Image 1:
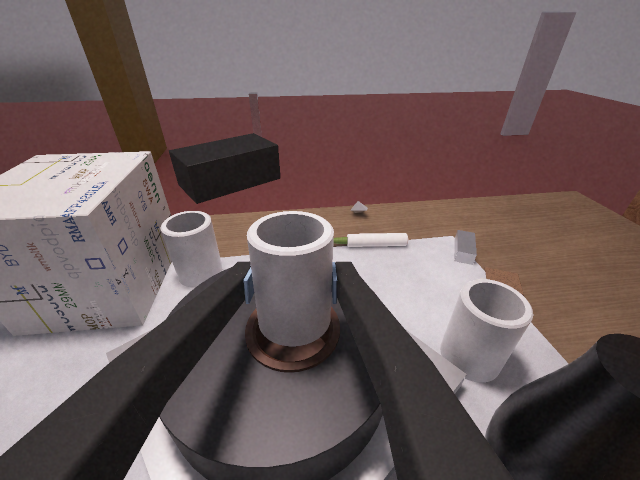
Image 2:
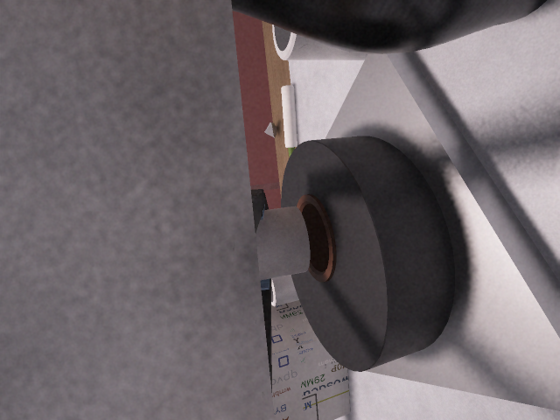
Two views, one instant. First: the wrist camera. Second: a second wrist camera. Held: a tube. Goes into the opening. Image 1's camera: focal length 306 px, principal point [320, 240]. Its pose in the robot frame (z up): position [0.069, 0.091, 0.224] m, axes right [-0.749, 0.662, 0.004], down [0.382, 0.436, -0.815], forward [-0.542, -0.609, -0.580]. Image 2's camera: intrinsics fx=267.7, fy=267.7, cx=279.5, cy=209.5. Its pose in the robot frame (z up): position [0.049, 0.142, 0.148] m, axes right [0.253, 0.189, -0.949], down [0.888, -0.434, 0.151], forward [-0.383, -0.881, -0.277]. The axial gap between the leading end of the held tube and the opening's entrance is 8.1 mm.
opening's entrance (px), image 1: [293, 326]
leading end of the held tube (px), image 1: [294, 317]
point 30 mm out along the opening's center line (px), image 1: [290, 285]
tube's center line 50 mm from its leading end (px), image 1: [290, 234]
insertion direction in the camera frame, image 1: [0.00, 0.81, 0.58]
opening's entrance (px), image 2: [311, 238]
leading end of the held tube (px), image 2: [298, 238]
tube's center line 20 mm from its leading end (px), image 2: [264, 244]
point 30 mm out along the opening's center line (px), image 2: [261, 247]
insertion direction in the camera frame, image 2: [0.95, -0.15, 0.28]
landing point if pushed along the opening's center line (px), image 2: [311, 236]
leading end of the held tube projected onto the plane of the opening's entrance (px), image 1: [295, 327]

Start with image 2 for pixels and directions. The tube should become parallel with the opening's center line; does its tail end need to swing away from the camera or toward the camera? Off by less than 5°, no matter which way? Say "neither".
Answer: neither

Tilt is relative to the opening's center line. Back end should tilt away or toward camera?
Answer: toward

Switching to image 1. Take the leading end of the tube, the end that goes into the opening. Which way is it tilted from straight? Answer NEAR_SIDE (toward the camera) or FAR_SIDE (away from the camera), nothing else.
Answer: NEAR_SIDE

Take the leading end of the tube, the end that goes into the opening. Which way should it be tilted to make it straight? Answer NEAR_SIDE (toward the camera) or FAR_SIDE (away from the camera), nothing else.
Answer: FAR_SIDE
